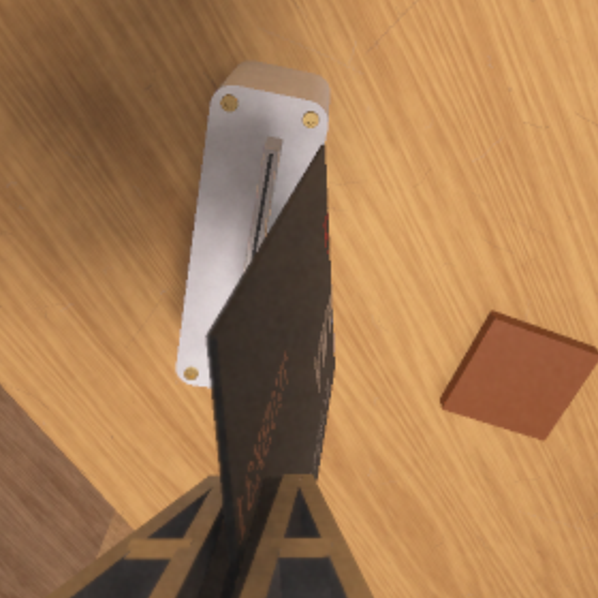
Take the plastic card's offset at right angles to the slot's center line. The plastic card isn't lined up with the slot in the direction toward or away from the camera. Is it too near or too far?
Too near
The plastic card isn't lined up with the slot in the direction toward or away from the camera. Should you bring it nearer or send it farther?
Farther
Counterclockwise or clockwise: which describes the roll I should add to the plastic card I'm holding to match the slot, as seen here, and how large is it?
Clockwise, 14°.
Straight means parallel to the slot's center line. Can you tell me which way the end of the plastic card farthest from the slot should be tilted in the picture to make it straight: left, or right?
Right
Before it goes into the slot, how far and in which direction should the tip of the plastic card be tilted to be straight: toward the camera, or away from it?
7° toward the camera
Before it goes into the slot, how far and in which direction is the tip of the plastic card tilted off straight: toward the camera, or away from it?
7° away from the camera
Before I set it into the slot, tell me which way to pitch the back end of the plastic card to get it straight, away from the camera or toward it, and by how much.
Away from the camera by 7°
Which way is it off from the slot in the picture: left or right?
Right
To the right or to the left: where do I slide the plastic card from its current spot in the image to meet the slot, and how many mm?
To the left, 19 mm
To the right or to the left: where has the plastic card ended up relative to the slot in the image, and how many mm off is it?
To the right, 19 mm
